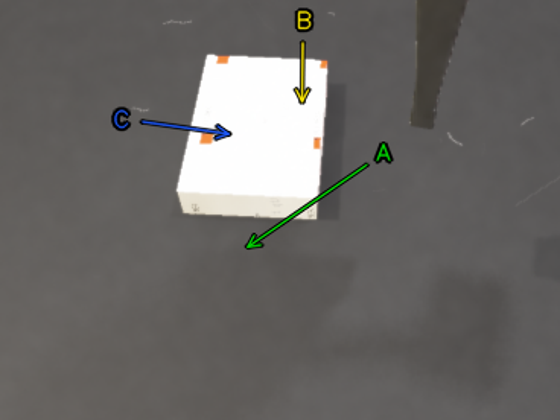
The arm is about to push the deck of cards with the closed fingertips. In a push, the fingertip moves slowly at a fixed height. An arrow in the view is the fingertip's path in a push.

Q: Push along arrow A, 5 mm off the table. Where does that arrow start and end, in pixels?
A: From [366, 164] to [247, 246]

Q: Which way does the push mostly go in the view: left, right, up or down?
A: left

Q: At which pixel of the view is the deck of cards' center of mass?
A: [259, 133]

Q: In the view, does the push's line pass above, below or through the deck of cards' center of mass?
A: Below it

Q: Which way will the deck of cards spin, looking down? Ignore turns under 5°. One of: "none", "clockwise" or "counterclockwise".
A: clockwise
